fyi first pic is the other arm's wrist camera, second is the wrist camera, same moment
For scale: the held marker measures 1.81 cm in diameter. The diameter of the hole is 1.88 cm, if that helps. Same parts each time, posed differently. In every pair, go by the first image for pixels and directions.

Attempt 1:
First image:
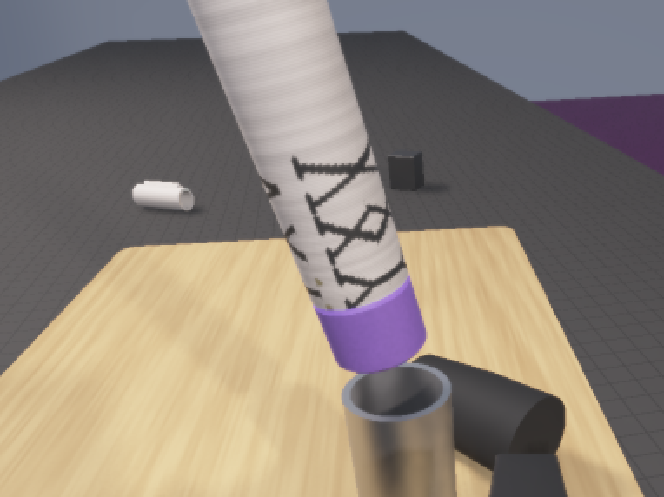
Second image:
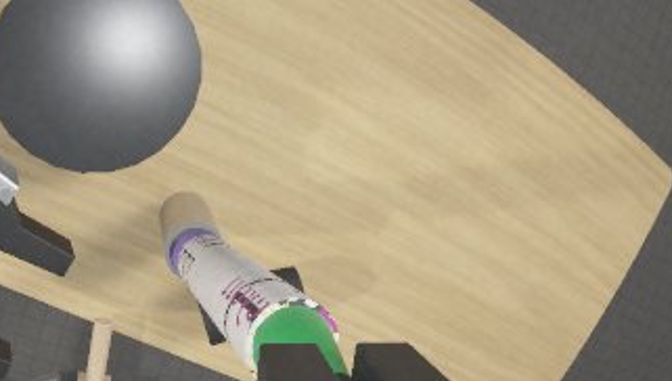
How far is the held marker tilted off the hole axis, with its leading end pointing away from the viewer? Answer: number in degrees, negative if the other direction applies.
1
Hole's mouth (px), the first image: (396, 389)

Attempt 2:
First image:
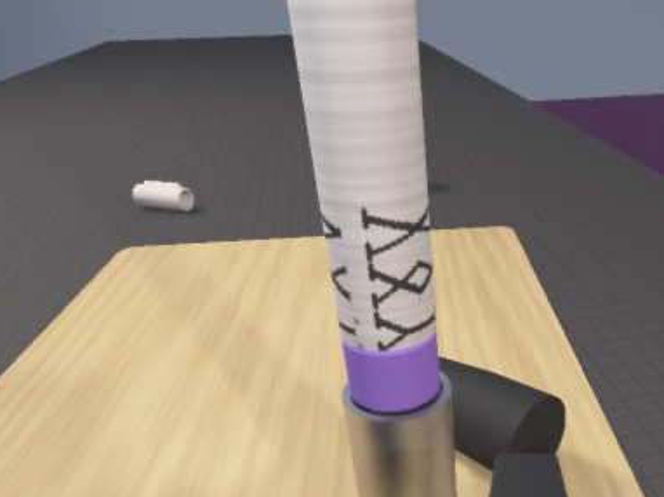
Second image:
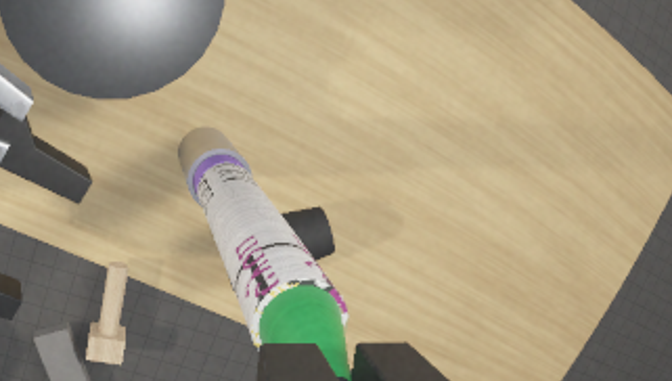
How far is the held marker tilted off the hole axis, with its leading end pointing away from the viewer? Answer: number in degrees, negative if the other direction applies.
0
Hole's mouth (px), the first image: (396, 389)

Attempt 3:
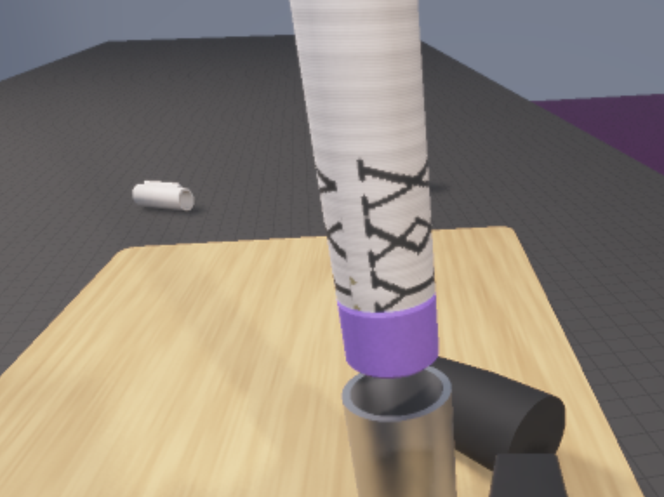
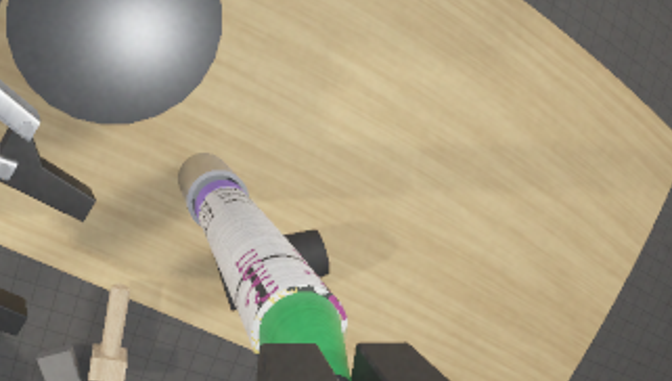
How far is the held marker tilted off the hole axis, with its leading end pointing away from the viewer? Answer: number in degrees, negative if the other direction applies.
0
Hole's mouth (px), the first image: (396, 389)

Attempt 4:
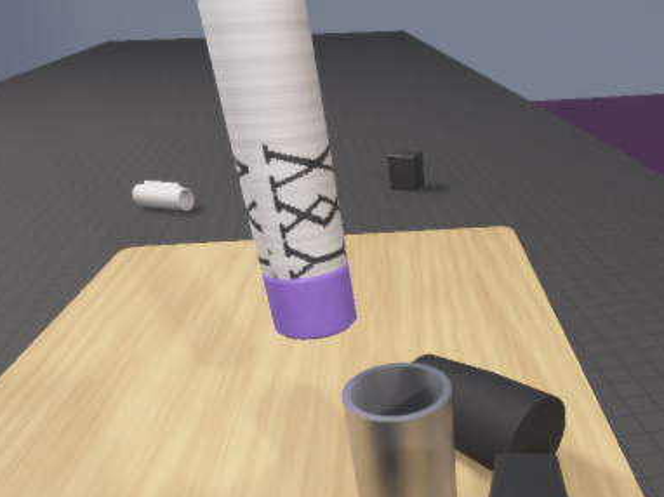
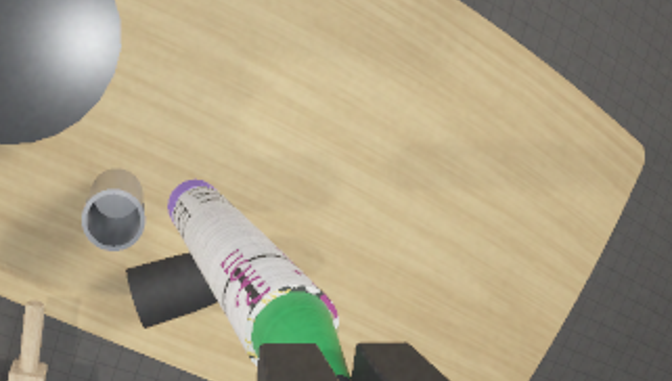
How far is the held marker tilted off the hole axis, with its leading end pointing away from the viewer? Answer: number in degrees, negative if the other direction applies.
-4
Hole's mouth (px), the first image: (396, 389)
